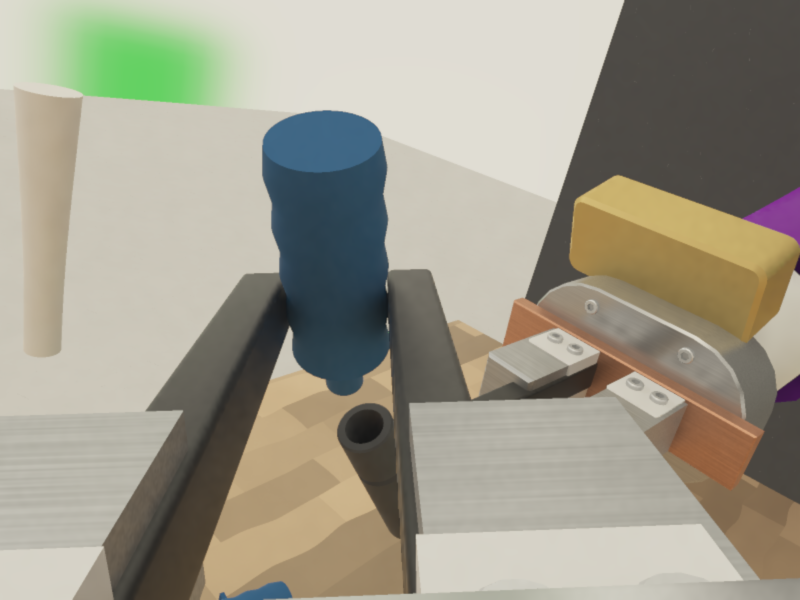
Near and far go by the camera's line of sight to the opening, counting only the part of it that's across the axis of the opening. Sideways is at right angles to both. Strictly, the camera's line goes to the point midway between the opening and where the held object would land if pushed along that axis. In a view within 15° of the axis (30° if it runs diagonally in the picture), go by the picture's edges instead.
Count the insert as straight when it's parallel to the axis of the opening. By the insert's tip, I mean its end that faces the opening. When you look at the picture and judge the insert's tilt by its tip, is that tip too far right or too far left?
The tip is too far left.

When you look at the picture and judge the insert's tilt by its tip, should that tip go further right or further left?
The tip should go further right.

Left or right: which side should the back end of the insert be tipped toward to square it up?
Left

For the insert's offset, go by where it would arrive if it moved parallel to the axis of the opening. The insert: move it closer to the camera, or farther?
Closer

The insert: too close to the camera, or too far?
Too far

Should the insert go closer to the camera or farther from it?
Closer
